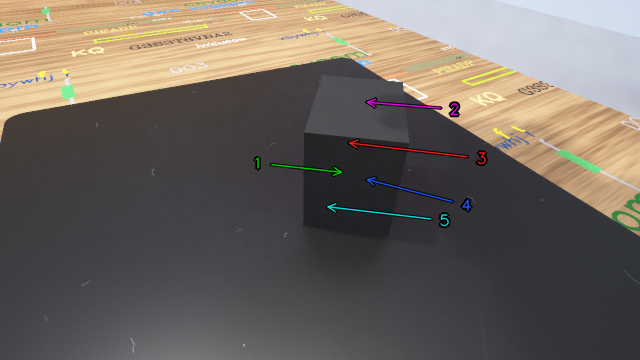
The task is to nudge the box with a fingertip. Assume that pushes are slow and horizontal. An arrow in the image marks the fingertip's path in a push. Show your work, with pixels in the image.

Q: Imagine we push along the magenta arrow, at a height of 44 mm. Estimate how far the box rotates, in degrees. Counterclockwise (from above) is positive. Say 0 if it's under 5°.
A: Center of mass: (354, 152)
Path: (440, 108) to (367, 102)
Looking along the push, its line passes 29 mm right of the center of mass.
Pushing on the right turns it counterclockwise.
Answer: 27
